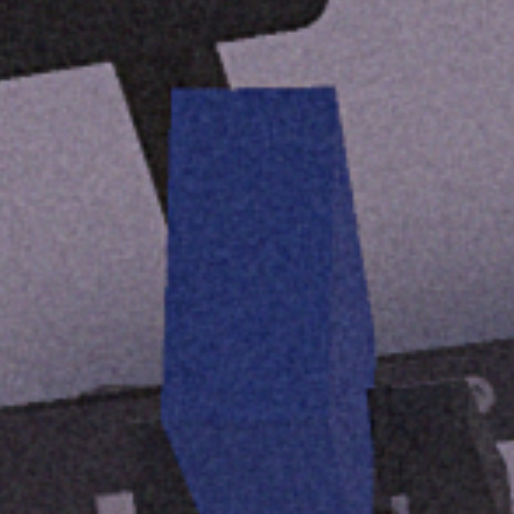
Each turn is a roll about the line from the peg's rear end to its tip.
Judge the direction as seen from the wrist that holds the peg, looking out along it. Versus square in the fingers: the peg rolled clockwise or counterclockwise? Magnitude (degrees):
Counterclockwise, 7.6°
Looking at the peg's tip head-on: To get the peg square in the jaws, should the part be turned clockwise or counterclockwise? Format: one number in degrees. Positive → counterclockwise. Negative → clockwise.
7.6
